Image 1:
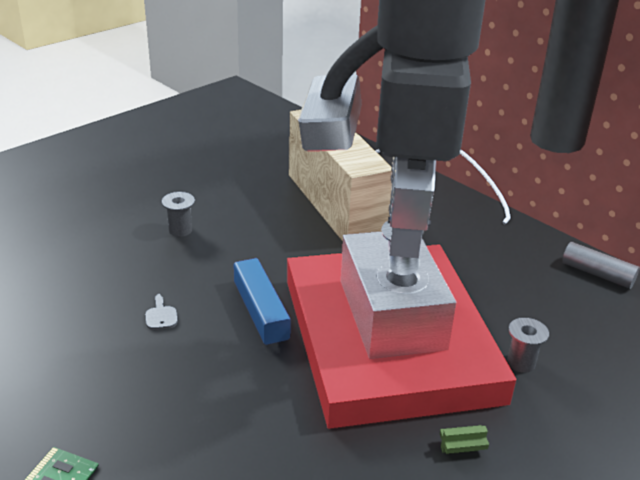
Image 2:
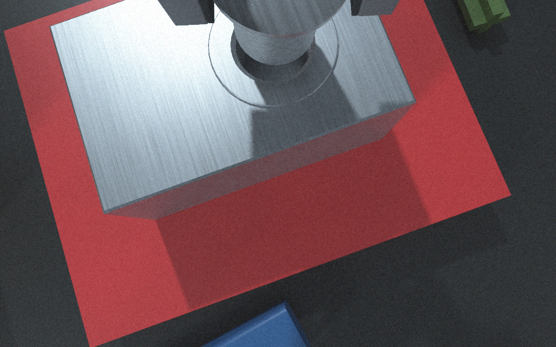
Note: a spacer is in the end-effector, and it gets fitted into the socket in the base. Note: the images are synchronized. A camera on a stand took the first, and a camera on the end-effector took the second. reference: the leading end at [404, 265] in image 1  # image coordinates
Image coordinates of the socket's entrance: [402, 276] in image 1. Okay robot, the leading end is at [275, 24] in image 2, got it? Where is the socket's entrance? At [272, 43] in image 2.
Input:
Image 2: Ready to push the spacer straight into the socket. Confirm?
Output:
Not yet. Swing the spacer's back end 3.2° left and 7.3° farther from the camera, pivoting on its leading end. Shift the spacer 1 mm left. Then guide it straight in.
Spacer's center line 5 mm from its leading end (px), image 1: [404, 260]
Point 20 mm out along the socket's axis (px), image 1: [405, 254]
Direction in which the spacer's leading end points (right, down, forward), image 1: [0.09, 0.79, 0.60]
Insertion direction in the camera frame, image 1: [-0.04, 0.83, 0.56]
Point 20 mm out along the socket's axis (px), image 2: [269, 7]
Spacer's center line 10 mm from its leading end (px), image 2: [276, 9]
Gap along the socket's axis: 11 mm
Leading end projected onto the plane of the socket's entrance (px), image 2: [276, 43]
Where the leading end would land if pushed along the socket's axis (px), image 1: [402, 277]
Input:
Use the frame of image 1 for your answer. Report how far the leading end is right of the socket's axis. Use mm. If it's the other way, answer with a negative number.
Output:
0
